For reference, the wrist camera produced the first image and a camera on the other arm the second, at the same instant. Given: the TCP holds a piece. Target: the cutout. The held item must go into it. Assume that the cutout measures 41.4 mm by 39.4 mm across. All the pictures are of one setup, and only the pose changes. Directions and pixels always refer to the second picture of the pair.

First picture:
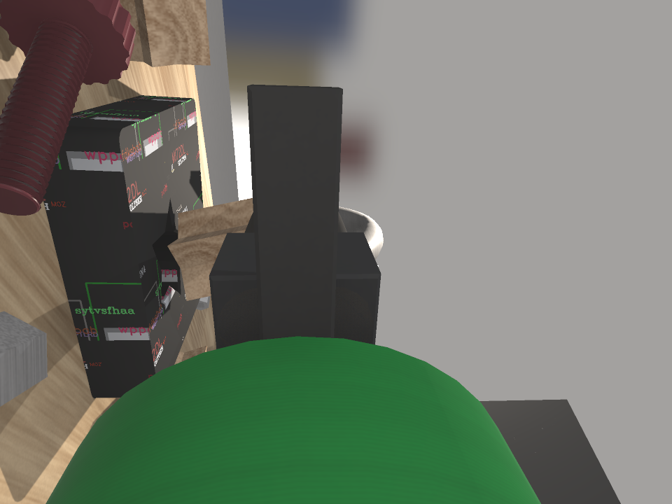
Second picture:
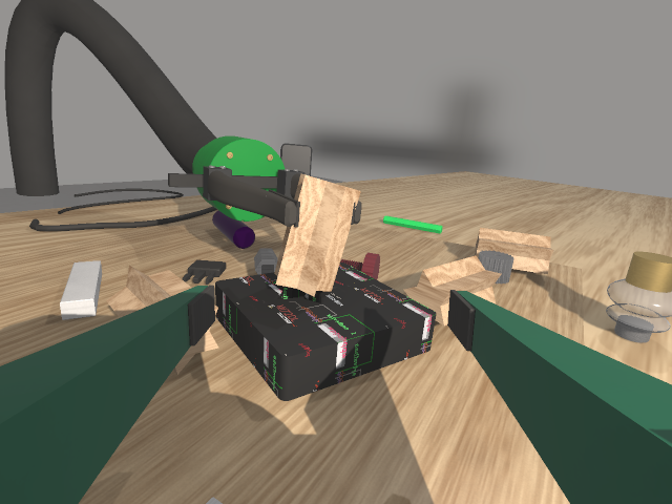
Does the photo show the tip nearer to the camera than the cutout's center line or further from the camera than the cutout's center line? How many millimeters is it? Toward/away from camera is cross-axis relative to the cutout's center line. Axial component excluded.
5.7 mm nearer

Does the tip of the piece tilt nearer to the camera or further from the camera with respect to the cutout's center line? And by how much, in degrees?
7 degrees nearer

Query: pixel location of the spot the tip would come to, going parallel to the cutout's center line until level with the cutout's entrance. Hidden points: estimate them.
(300, 292)

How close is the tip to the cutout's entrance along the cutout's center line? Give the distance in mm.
5.3 mm

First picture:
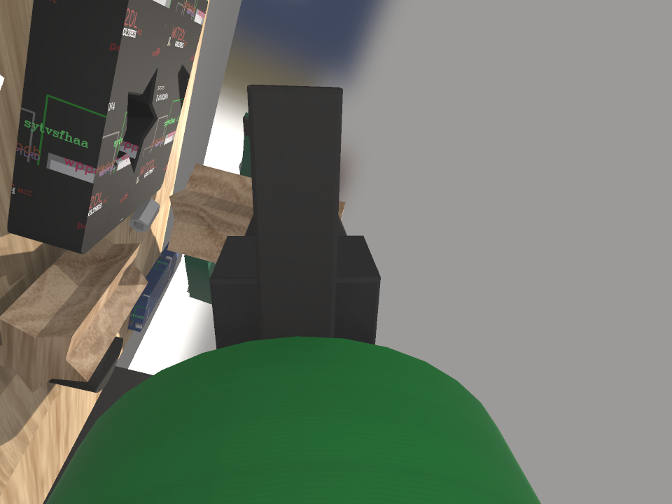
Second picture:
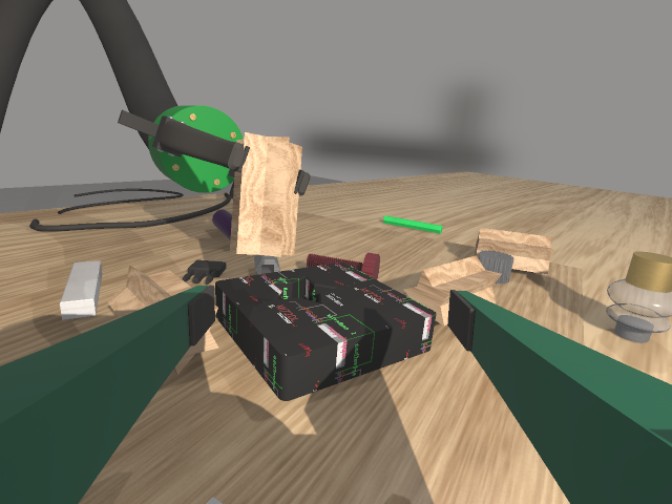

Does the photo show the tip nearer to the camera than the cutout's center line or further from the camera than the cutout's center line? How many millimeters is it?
10.4 mm nearer

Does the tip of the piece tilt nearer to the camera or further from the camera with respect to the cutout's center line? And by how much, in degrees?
15 degrees nearer

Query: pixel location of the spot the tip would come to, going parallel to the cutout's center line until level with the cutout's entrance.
(260, 294)

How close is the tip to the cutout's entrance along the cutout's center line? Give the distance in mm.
25.8 mm

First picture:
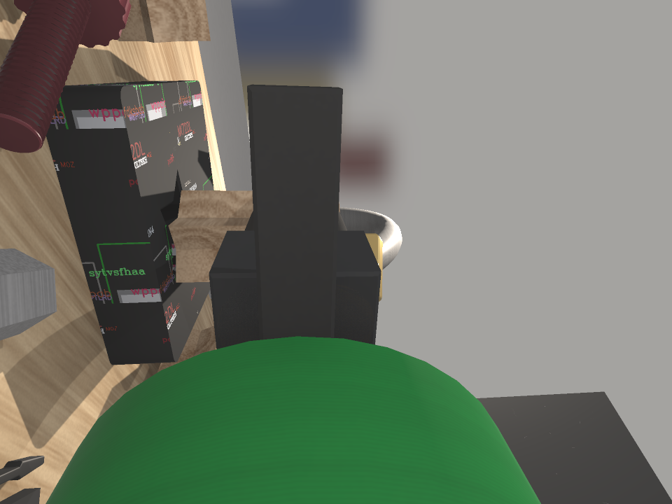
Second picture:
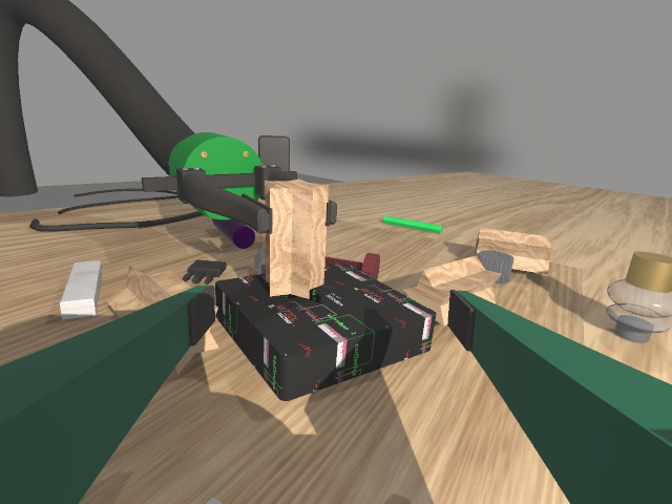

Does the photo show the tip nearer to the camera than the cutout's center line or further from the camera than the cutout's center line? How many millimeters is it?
1.0 mm further

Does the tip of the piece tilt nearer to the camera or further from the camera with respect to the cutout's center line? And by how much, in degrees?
2 degrees further

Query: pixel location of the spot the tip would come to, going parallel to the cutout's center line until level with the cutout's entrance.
(293, 287)

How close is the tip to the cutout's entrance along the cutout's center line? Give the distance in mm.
1.1 mm

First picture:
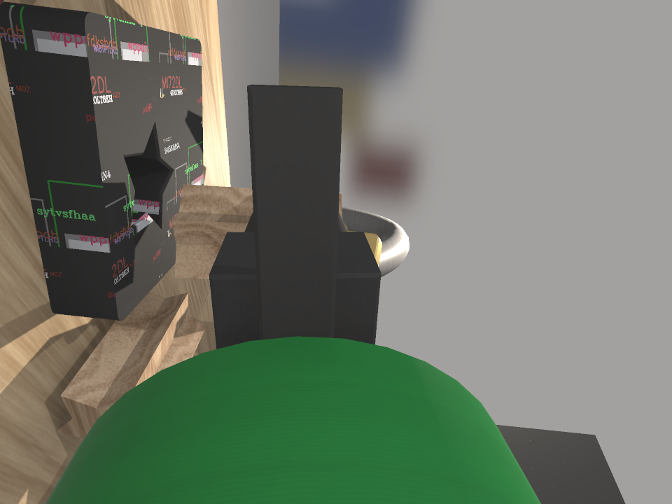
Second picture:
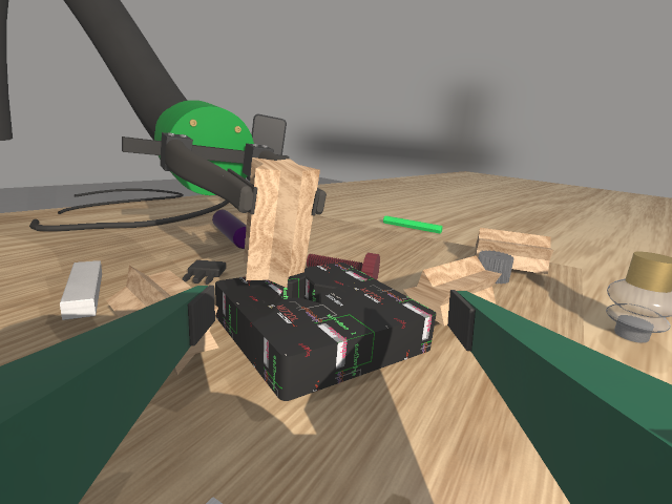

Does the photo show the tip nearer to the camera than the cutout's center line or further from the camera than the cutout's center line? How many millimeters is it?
5.2 mm nearer

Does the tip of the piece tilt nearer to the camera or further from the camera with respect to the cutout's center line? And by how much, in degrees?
8 degrees further

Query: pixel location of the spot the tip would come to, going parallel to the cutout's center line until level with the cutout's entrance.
(271, 291)

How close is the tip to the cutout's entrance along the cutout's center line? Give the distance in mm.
13.1 mm
